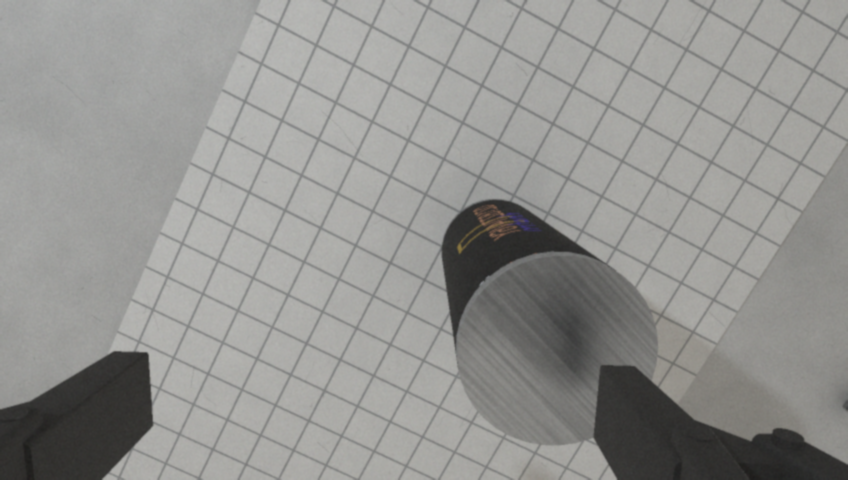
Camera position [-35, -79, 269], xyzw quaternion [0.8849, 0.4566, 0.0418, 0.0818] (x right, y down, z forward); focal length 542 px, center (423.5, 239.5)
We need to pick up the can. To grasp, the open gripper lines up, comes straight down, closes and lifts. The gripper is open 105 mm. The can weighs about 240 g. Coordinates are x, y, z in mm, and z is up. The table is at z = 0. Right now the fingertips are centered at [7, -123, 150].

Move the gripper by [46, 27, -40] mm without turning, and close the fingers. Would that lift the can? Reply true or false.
false
